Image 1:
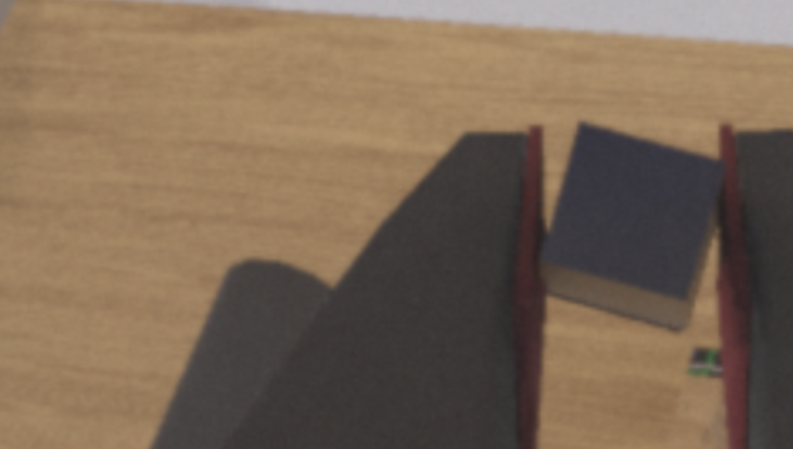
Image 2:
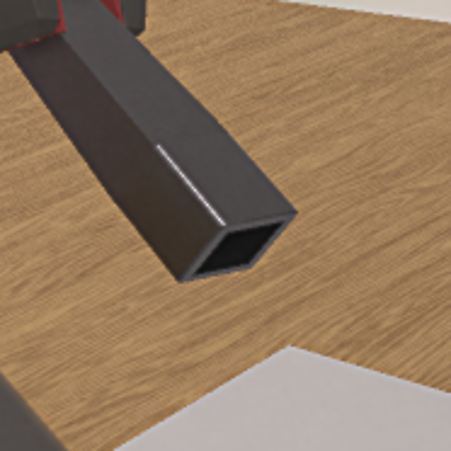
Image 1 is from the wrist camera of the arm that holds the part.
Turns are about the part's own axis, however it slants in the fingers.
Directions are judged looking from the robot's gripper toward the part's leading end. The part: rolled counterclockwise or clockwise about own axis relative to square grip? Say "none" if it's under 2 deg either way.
clockwise
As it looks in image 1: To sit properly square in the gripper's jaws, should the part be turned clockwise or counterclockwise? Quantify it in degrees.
counterclockwise, 16 deg
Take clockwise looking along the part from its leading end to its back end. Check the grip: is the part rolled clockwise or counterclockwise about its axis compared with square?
counterclockwise
